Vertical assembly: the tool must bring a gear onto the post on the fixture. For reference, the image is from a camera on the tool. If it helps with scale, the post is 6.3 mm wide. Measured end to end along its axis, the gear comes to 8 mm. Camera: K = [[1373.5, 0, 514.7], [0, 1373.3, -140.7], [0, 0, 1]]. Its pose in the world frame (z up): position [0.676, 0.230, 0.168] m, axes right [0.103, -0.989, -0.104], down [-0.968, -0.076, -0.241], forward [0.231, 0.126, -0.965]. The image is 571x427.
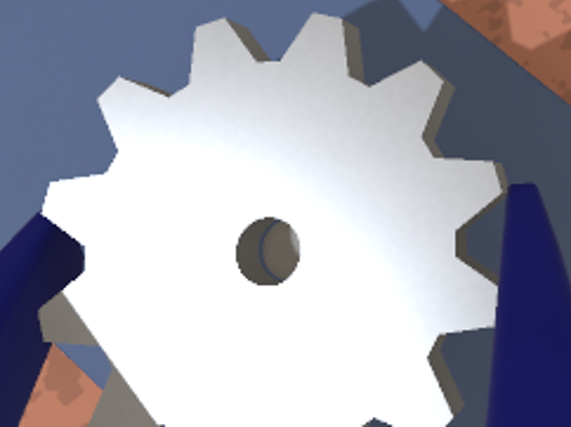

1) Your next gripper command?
It's lined up and straight, so push it straight on.

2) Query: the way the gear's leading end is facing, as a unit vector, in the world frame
[0.00, 0.00, -1.00]

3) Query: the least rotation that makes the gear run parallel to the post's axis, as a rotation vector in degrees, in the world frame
[0, 0, 0]
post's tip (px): (289, 249)
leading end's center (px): (289, 249)
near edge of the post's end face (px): (310, 246)
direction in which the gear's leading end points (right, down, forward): [0.11, 0.24, 0.96]
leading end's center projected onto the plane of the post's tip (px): (289, 249)
